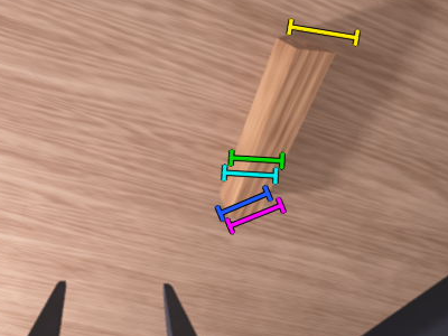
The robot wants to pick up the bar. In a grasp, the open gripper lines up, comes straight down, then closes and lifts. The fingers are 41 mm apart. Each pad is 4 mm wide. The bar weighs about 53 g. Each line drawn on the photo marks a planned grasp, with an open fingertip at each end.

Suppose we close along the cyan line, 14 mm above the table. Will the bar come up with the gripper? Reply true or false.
true
